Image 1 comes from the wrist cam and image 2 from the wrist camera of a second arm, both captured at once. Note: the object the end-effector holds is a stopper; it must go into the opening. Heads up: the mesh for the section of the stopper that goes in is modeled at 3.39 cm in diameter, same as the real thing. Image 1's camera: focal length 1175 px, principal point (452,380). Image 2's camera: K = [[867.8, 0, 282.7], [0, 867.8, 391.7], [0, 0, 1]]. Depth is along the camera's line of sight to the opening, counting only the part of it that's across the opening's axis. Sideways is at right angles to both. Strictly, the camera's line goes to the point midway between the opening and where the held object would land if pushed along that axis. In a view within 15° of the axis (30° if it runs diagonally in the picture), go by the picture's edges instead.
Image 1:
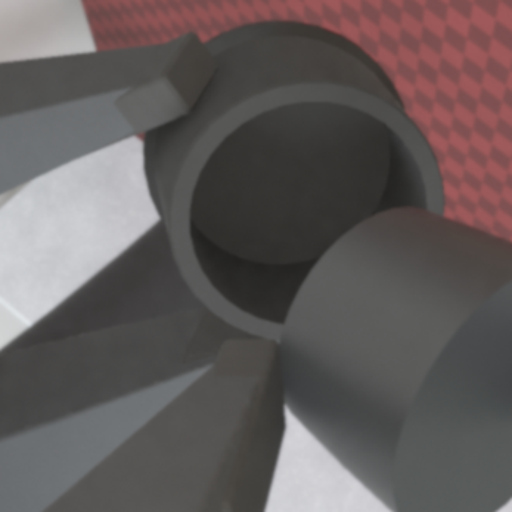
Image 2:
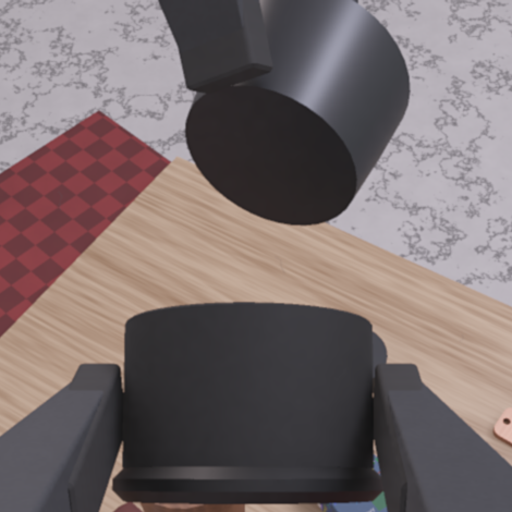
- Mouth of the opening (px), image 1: (311,219)
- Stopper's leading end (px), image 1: (372,321)
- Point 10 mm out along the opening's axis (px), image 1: (325,247)
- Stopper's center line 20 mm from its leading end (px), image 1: (489,396)
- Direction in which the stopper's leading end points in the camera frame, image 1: [-0.72, -0.46, 0.52]
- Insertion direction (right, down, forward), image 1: [-0.29, -0.50, 0.82]
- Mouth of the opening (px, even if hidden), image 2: (249,326)
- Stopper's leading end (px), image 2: (269,161)
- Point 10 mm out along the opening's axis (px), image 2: (249,266)
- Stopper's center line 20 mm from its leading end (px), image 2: (309,82)
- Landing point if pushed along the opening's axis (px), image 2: (269,326)
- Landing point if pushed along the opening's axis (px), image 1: (327,233)

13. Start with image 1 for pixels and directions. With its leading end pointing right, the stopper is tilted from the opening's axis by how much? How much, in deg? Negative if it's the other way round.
-24

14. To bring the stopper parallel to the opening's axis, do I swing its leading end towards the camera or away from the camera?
Away

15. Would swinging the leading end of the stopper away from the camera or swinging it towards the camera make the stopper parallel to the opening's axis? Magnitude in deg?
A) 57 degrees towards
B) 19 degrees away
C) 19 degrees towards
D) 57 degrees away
B

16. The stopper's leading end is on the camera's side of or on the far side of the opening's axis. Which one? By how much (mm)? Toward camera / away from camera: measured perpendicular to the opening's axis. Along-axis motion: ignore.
Far side, 3.1 mm

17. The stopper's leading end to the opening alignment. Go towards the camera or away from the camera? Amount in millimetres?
Towards, 3.1 mm

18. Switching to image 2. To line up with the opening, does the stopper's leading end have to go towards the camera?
Yes

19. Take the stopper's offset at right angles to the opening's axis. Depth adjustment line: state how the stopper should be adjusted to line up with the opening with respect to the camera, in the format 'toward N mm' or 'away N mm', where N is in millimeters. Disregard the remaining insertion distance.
toward 0.6 mm
